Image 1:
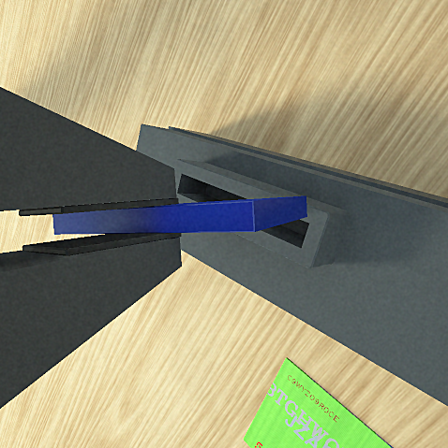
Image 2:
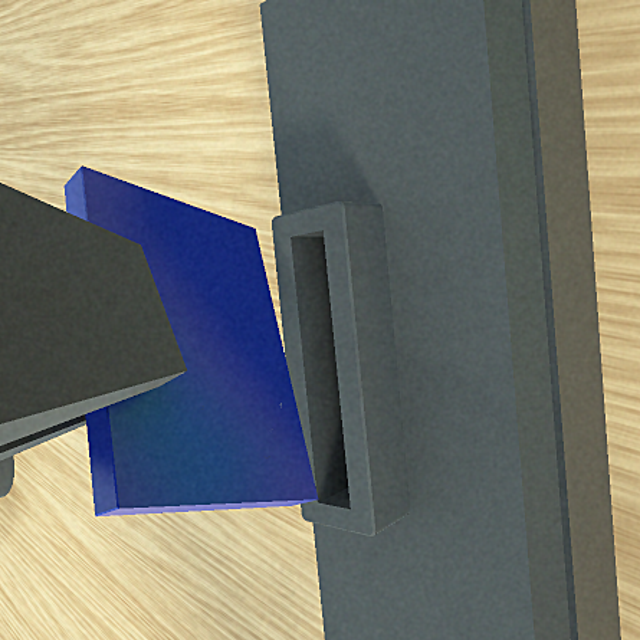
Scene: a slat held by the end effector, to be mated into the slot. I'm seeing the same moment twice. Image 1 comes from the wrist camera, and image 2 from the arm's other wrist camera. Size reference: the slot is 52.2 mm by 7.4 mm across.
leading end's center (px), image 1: [217, 210]
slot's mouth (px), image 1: [233, 205]
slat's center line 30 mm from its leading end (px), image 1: [158, 217]
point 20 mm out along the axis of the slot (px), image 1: [189, 205]
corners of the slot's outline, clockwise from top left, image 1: [181, 173], [309, 223], [301, 248], [177, 193]
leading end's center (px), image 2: [273, 357]
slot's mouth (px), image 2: [320, 371]
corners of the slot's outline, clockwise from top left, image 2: [290, 236], [323, 230], [350, 509], [317, 502]
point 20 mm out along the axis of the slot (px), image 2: [250, 390]
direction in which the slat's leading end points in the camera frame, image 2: [0.78, 0.13, 0.61]
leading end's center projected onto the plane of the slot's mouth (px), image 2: [317, 347]
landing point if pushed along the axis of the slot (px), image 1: [244, 210]
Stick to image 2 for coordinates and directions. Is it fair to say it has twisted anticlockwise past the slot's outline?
Yes
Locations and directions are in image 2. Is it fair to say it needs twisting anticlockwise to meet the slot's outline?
No
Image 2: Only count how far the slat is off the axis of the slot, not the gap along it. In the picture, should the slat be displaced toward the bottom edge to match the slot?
Yes
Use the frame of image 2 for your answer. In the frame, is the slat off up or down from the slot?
up
